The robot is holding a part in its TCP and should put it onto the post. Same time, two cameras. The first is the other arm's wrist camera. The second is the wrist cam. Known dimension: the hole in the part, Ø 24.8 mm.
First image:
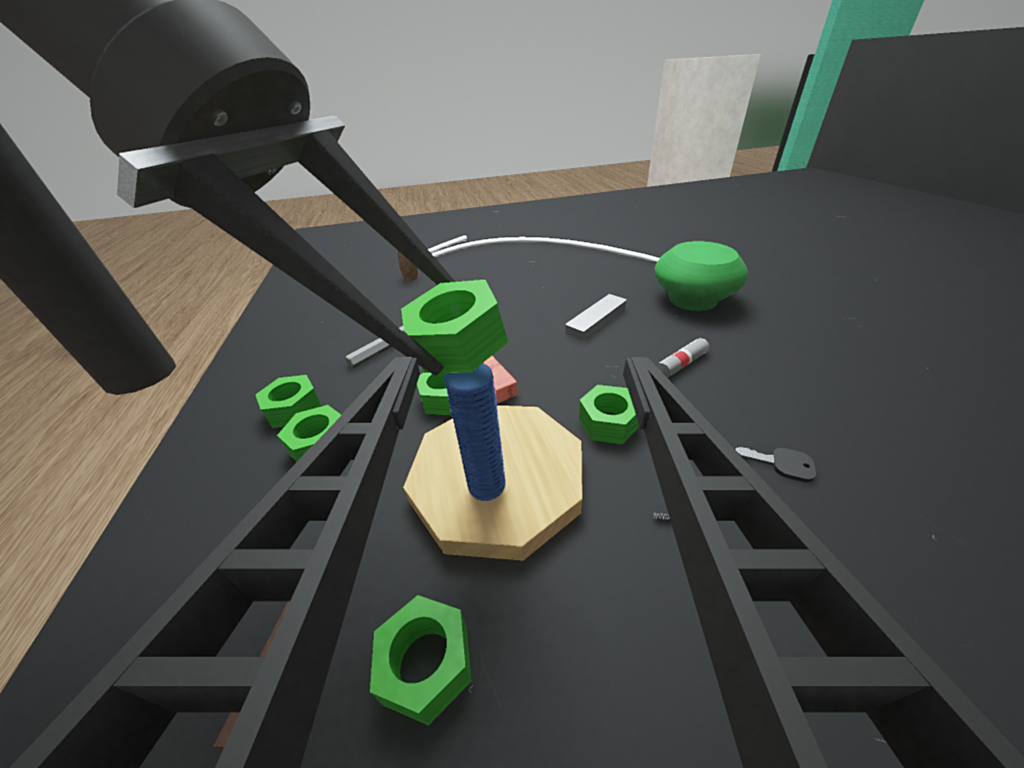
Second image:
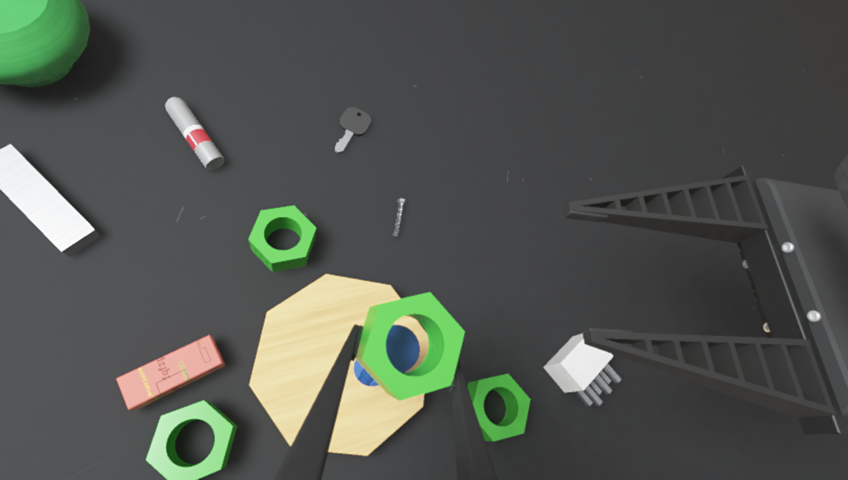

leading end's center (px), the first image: (462, 344)
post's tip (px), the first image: (468, 374)
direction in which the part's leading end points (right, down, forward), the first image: [0.21, 0.72, 0.66]
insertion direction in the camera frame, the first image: [0.05, 0.78, 0.62]
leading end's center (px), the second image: (402, 343)
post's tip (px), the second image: (396, 348)
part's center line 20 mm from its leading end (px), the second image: (415, 344)
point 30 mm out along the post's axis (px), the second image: (410, 337)
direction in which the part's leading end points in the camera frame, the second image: [-0.31, 0.20, 0.93]
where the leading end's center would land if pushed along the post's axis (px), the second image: (395, 349)
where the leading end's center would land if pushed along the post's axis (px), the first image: (467, 373)

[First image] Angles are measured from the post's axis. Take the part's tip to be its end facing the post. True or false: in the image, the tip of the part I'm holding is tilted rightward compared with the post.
True

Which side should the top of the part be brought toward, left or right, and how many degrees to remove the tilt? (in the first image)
Right, 10.2°

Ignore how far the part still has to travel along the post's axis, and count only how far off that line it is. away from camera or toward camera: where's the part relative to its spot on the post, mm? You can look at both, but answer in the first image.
away from camera, 1.0 mm

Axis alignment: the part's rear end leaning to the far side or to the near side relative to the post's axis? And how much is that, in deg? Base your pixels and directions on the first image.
near side, 1.9°

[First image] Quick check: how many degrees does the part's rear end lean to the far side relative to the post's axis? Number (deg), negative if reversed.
-1.9

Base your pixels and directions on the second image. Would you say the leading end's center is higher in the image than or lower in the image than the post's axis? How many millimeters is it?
lower, 0.6 mm
